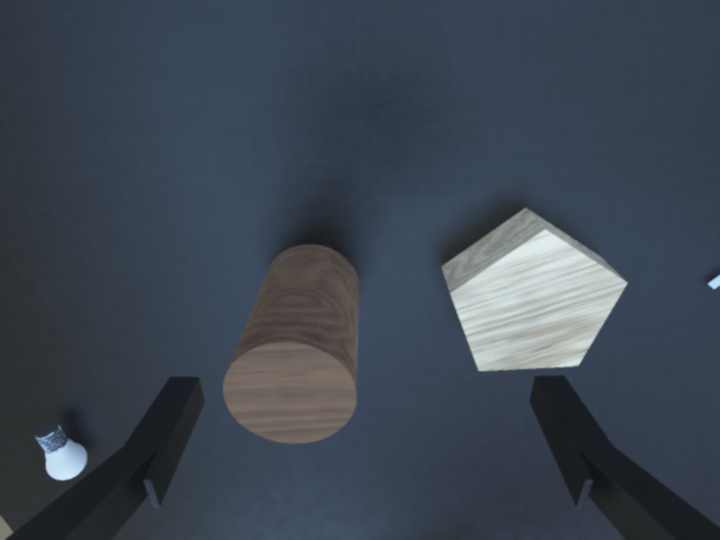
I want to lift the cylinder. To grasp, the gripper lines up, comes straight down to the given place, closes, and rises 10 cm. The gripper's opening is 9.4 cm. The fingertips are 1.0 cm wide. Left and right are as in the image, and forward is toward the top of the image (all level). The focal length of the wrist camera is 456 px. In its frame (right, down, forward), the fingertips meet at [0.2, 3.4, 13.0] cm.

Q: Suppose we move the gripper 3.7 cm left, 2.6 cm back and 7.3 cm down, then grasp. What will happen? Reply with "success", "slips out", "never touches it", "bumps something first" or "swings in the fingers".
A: success

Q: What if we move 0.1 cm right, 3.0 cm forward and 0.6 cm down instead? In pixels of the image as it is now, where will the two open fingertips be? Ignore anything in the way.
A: [195, 287] and [546, 286]

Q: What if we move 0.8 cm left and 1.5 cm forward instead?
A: [163, 345] and [510, 344]

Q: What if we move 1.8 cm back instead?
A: [212, 433] and [521, 433]

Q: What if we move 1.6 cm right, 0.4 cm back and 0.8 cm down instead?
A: [266, 380] and [575, 379]
